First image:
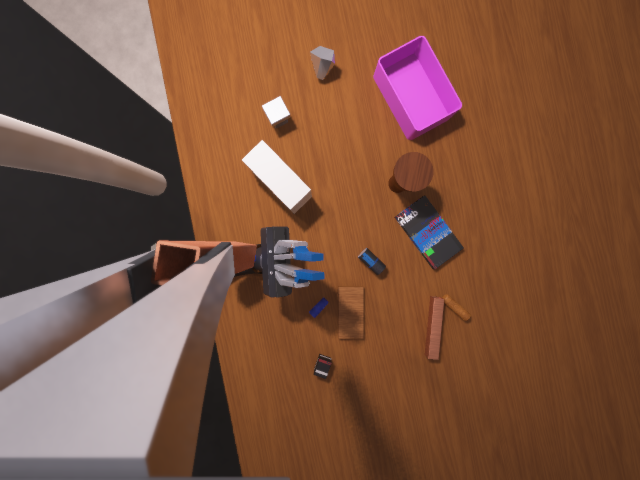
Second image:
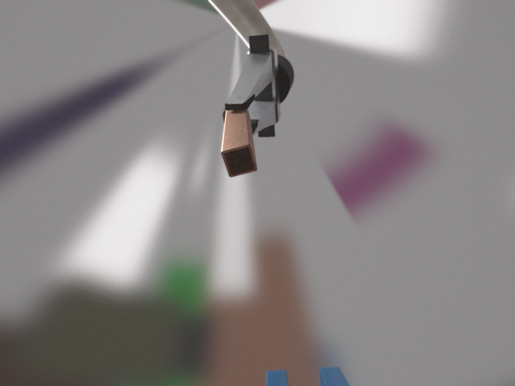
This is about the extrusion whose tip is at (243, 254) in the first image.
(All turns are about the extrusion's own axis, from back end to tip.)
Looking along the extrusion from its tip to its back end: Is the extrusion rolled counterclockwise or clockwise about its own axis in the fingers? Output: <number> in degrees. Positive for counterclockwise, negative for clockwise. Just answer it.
9
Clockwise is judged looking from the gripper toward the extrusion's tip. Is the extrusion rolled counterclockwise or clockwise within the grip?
clockwise
